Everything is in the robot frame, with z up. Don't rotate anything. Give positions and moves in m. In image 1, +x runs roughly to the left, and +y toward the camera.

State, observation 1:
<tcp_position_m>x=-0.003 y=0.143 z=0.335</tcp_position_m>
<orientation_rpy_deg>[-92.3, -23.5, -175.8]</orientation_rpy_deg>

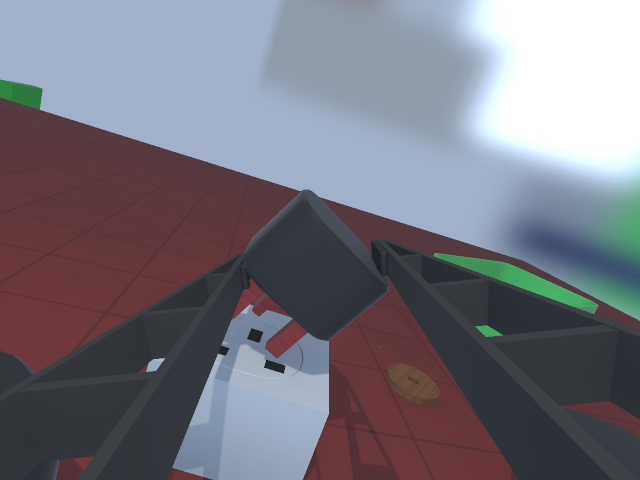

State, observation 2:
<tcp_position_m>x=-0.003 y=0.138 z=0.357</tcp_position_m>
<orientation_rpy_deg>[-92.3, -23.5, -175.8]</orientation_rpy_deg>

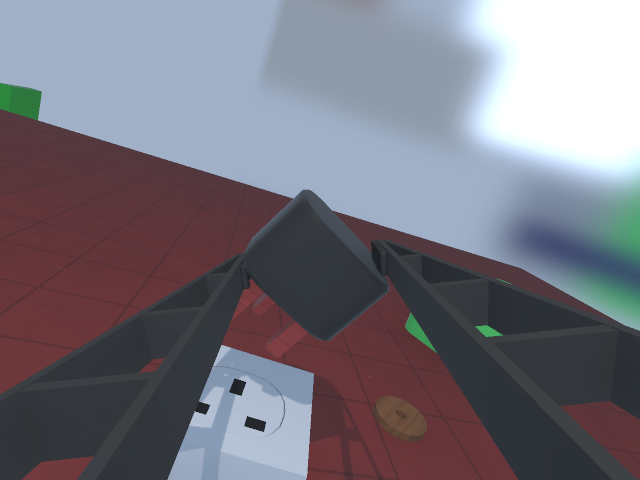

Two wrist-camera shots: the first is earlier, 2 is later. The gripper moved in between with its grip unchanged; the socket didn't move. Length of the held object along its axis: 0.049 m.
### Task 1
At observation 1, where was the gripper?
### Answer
x=-0.003 y=0.143 z=0.335
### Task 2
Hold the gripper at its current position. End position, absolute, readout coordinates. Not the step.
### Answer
x=-0.003 y=0.138 z=0.357
